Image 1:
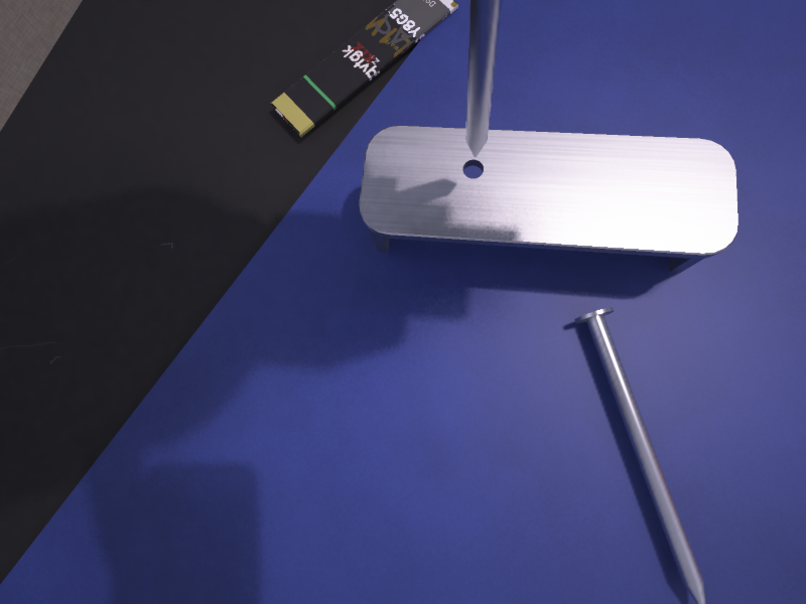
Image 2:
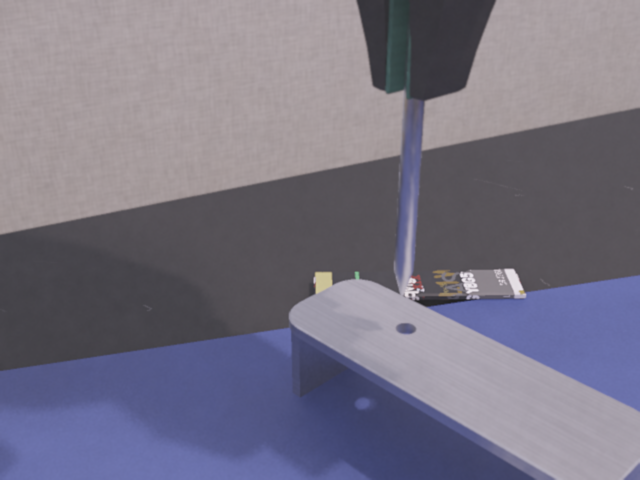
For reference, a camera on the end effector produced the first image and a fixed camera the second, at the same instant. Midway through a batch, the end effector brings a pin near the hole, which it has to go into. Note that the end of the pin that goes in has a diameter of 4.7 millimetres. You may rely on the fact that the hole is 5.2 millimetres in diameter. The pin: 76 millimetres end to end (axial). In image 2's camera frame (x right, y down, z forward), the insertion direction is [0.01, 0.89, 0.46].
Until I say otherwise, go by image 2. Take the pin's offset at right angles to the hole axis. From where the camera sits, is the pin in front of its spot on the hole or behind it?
in front

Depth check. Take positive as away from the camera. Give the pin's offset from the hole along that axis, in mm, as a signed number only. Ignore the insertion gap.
-1.7

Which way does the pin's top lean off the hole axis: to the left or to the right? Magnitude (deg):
0.8° right

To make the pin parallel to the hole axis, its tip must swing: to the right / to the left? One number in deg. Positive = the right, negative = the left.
0.8

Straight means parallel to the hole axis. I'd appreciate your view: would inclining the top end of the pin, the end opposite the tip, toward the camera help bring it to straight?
Yes

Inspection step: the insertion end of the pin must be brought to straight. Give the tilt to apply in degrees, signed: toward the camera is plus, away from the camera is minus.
-2.9°
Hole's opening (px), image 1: (473, 169)
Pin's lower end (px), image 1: (475, 155)
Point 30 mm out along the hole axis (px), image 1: (481, 96)
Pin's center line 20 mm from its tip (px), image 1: (479, 99)
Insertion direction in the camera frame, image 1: [0.08, 0.21, 0.97]
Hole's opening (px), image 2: (405, 328)
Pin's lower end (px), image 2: (402, 295)
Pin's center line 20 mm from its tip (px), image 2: (406, 218)
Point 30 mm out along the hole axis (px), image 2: (411, 220)
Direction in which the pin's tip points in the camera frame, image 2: [-0.01, 0.91, 0.42]
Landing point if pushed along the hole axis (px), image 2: (400, 332)
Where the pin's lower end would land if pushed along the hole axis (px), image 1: (472, 177)

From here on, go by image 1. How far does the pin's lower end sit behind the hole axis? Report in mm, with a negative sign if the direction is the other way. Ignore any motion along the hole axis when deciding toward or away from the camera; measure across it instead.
-2.2

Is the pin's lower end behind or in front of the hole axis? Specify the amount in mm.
2.2 mm in front
